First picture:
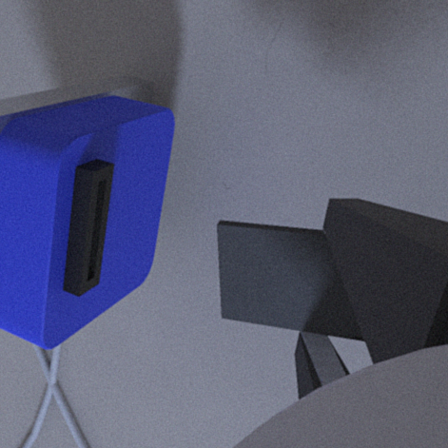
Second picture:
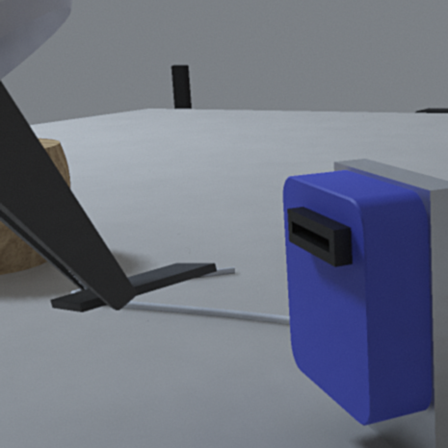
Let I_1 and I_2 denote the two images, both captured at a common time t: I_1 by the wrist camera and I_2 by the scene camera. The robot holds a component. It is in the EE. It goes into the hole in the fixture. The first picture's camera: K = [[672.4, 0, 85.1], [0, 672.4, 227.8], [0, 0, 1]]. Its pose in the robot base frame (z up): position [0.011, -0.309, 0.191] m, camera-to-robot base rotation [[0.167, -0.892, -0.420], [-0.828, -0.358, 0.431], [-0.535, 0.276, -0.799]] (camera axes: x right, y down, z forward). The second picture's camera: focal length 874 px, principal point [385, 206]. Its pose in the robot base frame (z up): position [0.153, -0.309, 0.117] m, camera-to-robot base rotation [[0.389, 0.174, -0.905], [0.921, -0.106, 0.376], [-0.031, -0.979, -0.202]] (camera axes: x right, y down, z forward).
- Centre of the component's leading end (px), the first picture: [220, 270]
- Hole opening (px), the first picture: [96, 231]
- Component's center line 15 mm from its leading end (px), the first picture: [291, 280]
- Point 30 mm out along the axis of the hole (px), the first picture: [216, 272]
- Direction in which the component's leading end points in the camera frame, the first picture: [-0.89, -0.10, 0.45]
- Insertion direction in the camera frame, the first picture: [-0.84, -0.29, 0.46]
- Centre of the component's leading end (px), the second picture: [196, 266]
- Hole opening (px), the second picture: [309, 236]
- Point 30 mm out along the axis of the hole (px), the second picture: [194, 252]
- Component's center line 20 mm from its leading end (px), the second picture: [116, 290]
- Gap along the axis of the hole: 2.96 cm
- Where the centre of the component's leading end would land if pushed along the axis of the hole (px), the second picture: [308, 249]
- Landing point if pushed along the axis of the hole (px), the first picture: [104, 230]
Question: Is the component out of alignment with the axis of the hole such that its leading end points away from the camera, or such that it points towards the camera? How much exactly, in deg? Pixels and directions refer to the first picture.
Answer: 0 deg
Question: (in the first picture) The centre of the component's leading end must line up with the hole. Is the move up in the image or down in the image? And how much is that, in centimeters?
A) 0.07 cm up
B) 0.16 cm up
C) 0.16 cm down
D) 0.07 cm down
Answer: D
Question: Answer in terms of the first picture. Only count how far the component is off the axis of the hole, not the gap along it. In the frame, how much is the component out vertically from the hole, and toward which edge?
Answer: 0.7 mm, toward the top edge
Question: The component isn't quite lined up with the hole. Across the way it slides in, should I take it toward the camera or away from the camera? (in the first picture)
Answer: toward
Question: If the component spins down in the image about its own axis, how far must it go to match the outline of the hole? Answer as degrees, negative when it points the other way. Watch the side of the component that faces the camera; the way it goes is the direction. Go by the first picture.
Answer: -11
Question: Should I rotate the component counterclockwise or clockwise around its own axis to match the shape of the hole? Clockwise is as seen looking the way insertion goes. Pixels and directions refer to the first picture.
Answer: Clockwise
